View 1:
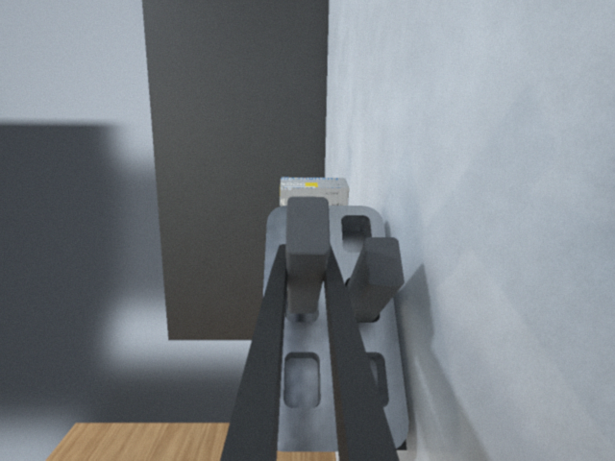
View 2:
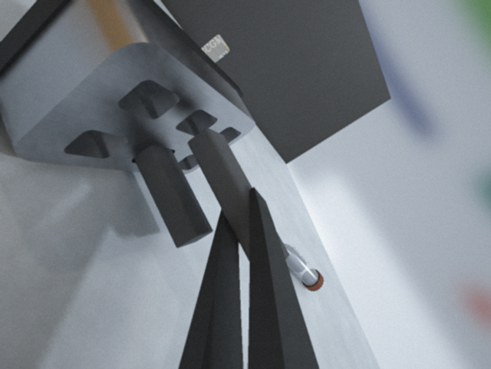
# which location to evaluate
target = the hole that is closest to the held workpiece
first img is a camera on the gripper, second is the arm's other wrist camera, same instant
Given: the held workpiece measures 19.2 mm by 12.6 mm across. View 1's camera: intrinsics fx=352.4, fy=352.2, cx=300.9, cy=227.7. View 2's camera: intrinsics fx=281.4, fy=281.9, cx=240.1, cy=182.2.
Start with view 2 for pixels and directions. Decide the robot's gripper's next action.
It's lined up and straight, so push it straight in.
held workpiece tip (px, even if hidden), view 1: (302, 292)
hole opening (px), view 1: (302, 298)
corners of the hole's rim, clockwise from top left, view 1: (286, 276), (318, 276), (319, 322), (285, 322)
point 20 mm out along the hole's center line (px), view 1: (302, 285)
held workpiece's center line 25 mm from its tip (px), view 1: (304, 273)
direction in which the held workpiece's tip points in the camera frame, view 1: [-0.02, 0.47, 0.88]
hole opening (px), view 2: (197, 123)
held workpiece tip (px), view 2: (205, 138)
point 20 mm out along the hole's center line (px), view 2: (216, 158)
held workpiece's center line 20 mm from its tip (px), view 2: (225, 174)
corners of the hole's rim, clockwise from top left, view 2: (172, 128), (199, 107), (219, 119), (196, 137)
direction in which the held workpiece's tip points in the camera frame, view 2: [-0.47, -0.86, 0.20]
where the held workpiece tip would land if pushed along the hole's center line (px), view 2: (197, 123)
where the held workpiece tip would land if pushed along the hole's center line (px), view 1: (302, 298)
